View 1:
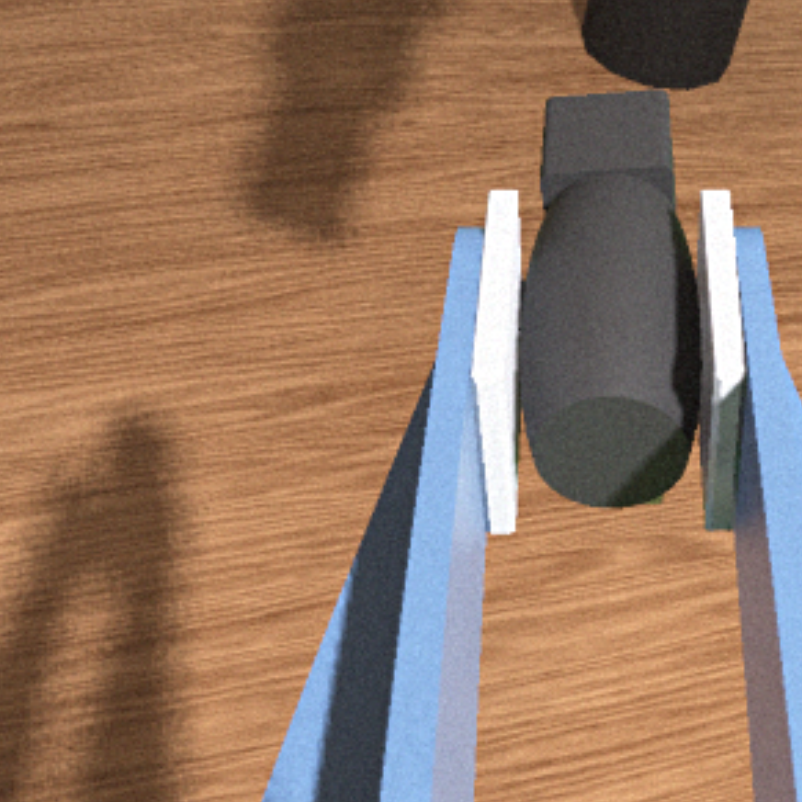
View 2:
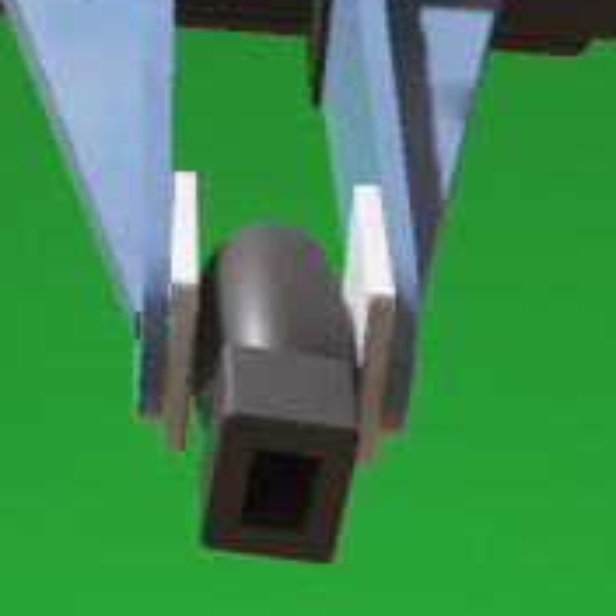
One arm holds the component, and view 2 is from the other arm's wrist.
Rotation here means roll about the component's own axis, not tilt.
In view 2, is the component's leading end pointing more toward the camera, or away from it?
Toward
